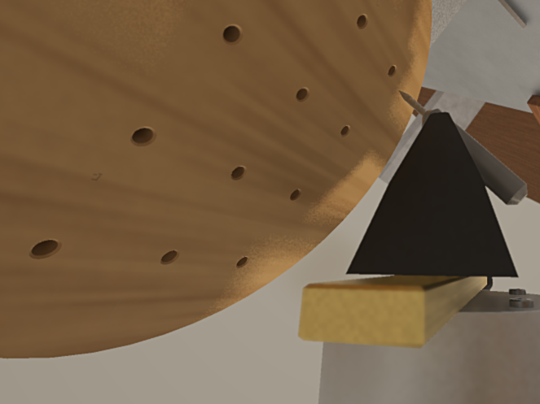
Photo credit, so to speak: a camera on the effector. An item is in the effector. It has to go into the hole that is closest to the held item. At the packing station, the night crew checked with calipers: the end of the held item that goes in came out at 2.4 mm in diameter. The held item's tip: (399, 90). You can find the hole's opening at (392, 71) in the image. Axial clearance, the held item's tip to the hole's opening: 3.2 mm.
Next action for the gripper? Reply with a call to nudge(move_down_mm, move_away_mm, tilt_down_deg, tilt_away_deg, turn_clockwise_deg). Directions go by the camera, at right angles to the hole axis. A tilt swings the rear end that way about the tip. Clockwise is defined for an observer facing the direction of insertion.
nudge(-4.4, -3.9, -10, -1, 0)
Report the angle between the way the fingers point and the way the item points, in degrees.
44
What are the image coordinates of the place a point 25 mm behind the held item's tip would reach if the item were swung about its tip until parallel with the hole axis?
(461, 127)
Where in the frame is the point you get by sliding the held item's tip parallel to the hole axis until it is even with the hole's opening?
(391, 86)
